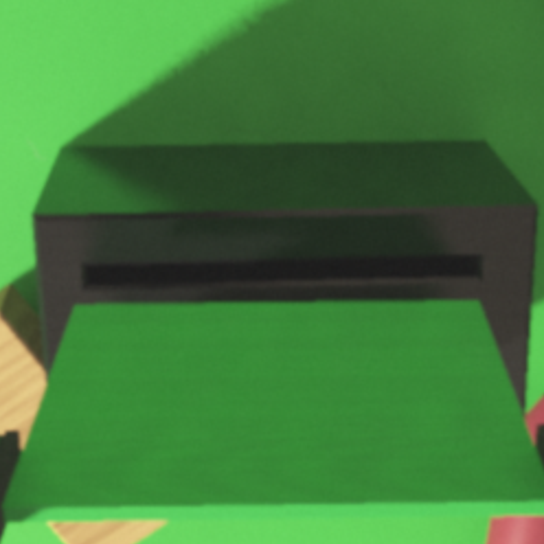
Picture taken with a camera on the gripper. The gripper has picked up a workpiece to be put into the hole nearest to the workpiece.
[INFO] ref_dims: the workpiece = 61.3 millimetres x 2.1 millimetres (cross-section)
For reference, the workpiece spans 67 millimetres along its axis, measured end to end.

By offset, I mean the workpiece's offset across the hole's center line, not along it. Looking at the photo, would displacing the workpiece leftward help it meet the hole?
No
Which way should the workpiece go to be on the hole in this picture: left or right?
right
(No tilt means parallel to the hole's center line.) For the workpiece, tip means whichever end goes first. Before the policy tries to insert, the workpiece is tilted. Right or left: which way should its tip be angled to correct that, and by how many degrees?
Left, 2 degrees
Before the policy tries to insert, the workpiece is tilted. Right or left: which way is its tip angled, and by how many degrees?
Right, 2 degrees
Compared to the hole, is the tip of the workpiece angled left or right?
Right.
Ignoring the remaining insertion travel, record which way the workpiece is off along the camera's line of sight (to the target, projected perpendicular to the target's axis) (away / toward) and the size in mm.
Away, 1.9 mm
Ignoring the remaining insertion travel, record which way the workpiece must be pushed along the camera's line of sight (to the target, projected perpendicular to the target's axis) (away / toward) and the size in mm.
Toward, 1.9 mm
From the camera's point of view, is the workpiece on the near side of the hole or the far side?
The far side.
